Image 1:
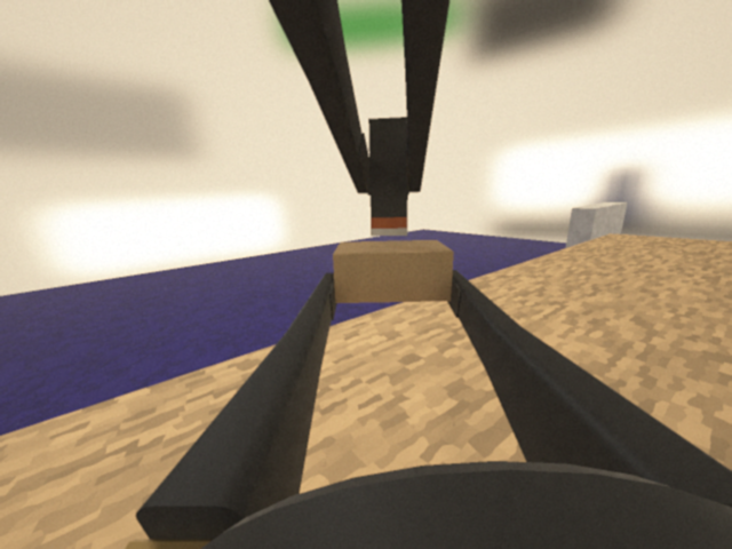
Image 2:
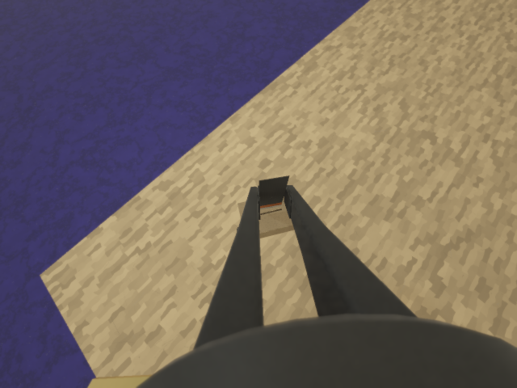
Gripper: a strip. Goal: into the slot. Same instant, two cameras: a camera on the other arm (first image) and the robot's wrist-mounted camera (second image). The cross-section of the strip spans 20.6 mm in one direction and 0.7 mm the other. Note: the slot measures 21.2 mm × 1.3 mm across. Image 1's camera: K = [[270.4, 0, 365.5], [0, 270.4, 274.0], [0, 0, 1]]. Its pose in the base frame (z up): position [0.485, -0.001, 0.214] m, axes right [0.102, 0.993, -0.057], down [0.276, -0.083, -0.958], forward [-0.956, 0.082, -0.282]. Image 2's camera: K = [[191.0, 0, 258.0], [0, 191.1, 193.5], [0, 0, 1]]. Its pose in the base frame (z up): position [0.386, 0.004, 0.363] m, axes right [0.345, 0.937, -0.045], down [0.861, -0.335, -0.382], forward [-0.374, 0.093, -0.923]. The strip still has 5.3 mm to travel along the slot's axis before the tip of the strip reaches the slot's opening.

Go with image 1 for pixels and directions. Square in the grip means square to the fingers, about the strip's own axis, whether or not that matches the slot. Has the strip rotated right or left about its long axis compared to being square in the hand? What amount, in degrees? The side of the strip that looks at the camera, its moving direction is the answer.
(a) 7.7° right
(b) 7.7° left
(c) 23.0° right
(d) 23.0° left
a
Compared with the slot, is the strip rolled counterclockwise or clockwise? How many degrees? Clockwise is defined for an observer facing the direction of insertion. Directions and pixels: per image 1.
3.7° clockwise
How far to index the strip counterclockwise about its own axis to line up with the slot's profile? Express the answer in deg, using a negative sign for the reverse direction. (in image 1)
3.7
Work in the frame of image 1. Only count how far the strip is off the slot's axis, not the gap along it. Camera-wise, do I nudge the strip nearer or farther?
nearer
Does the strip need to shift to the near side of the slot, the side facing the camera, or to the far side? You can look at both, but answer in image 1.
near
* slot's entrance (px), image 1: (390, 245)
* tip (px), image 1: (389, 235)
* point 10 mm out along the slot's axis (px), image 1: (390, 227)
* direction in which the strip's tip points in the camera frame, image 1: [0.03, 0.96, 0.28]
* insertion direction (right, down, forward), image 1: [0.02, 0.96, 0.28]
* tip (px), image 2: (270, 207)
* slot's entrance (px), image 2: (271, 211)
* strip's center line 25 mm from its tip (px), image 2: (271, 197)
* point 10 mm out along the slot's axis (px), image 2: (271, 208)
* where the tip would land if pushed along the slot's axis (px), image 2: (270, 209)
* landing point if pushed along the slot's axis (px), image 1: (389, 244)
